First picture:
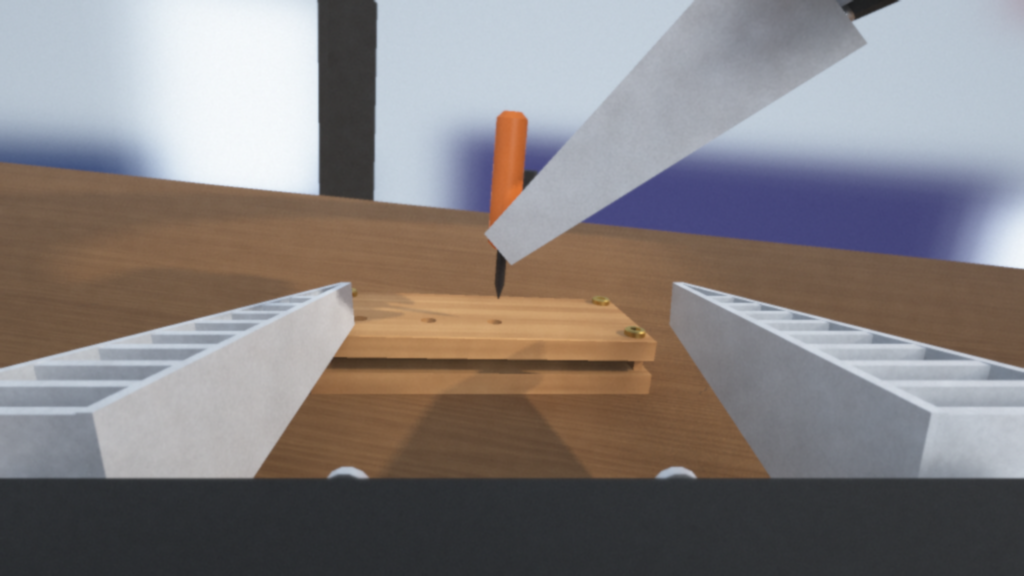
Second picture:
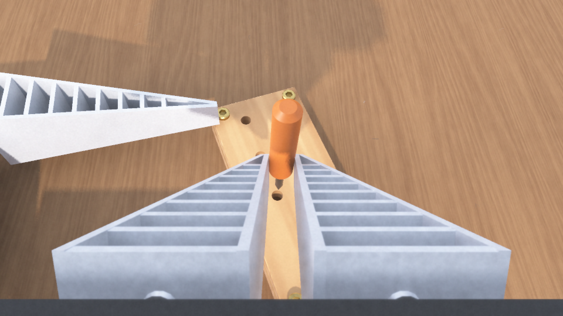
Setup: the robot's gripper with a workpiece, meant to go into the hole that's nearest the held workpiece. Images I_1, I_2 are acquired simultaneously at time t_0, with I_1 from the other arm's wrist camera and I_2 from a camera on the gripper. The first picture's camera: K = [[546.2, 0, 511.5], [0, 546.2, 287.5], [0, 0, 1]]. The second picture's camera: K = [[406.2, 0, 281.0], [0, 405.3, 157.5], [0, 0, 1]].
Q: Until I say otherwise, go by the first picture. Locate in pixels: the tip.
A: (498, 298)
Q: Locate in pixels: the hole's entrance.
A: (494, 321)
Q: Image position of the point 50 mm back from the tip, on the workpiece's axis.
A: (510, 141)
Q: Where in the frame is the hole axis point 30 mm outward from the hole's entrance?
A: (501, 232)
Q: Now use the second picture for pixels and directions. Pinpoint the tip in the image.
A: (278, 189)
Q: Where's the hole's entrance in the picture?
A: (277, 195)
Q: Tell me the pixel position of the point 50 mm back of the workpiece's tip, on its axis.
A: (286, 122)
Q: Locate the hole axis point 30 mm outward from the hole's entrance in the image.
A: (281, 163)
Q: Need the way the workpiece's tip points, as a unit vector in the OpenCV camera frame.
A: [-0.06, 0.49, 0.87]
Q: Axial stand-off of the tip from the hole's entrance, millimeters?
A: 8.1 mm
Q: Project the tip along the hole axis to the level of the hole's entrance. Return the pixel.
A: (277, 196)
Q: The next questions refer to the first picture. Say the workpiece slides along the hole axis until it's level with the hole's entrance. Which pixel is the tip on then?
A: (496, 322)
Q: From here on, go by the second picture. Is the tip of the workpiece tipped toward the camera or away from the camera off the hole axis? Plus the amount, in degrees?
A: 0°
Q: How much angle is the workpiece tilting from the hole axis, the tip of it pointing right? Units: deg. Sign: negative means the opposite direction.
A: 0
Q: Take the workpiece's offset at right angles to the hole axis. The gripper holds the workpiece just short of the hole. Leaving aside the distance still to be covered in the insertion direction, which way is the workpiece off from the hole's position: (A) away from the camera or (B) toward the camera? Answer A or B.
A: B
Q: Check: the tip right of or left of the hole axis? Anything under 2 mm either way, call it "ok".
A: ok
